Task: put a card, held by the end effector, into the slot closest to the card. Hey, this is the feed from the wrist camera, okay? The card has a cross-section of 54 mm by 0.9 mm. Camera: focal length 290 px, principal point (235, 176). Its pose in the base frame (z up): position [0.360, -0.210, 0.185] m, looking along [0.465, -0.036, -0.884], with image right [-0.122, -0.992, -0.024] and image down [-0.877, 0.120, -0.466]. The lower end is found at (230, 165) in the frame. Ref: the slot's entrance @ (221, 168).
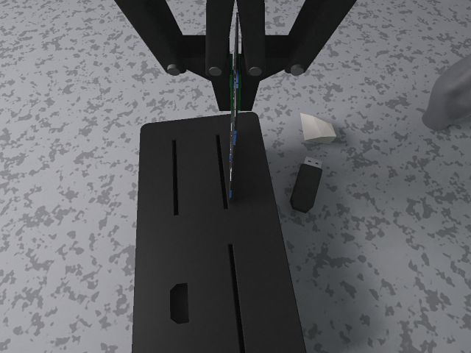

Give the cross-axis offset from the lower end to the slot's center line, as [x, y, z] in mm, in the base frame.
[-1.1, 5.8, 0.0]
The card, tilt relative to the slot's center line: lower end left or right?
Left
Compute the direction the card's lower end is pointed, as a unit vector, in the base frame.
[-0.01, 0.07, -1.00]
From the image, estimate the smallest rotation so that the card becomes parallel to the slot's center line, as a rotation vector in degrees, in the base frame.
[-4, -1, 0]
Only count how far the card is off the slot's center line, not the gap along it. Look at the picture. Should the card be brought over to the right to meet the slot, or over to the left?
left
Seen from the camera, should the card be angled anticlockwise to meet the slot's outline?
Yes
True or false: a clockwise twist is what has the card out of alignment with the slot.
True
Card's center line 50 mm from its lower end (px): (233, 114)
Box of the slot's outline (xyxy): [216, 135, 227, 207]
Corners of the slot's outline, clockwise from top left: (216, 135), (219, 135), (227, 207), (224, 207)
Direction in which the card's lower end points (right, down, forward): [-0.05, 0.48, 0.87]
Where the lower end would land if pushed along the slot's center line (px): (230, 166)
